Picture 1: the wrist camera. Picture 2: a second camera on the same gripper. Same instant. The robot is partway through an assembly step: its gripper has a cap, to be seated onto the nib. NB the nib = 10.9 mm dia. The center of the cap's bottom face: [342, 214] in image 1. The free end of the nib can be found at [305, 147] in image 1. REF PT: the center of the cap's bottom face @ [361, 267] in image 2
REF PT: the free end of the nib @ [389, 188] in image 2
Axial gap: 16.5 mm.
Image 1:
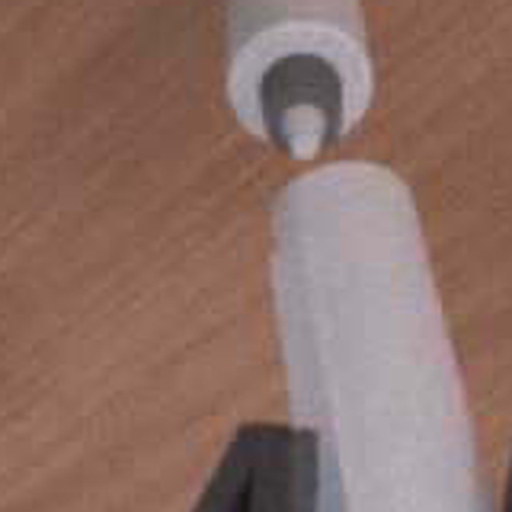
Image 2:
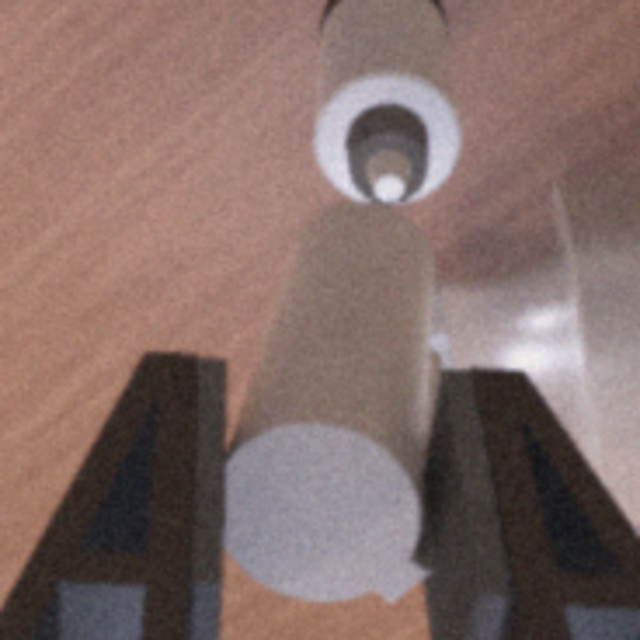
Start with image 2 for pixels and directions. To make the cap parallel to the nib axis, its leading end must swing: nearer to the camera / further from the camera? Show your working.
If it were straight, the cap would be seen about 29° from end-on
It's seen about 22° from end-on
Its tail end leans 29 - 22 = 7° nearer to the camera, so its leading end points further from the camera
Answer: Nearer
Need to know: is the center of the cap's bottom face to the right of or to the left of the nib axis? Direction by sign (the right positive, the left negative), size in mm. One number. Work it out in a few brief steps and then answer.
Leading end at [361, 267], nib at [389, 188]
Gap along the axis ≈ 16.5 mm
Pushed straight on, it lands at [361, 200]
Its miss has a component of 28.5 px to the left
Scale that way ≈ 8.38 px/mm
Offset = 28.5 / 8.38 = 3.4 mm
Answer: -3.4
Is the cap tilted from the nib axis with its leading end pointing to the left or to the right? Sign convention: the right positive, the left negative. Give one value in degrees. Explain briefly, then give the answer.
Leading end at [361, 267]
50 mm back along its center line: [316, 507]
If it were straight, that would be at [361, 573]
The difference has a component of 42.4 px to the left
At about 12.67 px/mm, that's 42.4 / 12.67 = 3.3 mm
Its tail end leans asin(3.3 / 50) = 4° that way, so its leading end points to the right
Answer: 4
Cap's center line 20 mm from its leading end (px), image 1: [370, 348]
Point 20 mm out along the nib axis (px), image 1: [314, 247]
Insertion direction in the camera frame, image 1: [-0.04, -0.67, 0.74]
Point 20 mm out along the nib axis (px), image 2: [392, 270]
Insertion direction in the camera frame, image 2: [0.10, -0.49, 0.87]
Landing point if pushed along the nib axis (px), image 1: [332, 134]
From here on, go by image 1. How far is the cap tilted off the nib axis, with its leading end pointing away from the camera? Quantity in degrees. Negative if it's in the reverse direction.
-7
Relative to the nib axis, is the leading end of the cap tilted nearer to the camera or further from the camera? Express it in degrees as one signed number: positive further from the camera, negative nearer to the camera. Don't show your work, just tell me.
-7
